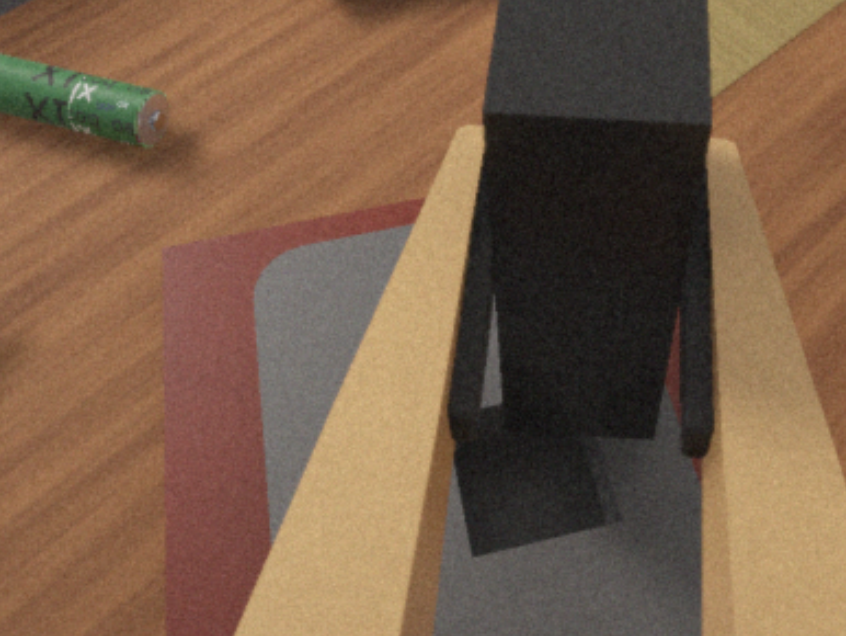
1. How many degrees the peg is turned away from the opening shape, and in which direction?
18° clockwise
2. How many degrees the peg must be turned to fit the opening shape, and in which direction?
18° counterclockwise
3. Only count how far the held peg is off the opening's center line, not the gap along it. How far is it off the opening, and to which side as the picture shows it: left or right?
6.5 mm to the right
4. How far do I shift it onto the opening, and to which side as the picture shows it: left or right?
6.5 mm to the left
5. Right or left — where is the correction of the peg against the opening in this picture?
Left
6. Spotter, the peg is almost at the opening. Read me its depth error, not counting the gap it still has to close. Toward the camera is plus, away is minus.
-10.7 mm
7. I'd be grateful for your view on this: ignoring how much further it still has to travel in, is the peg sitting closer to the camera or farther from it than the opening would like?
farther
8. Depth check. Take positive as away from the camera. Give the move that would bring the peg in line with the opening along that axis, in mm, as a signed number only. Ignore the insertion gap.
-10.7
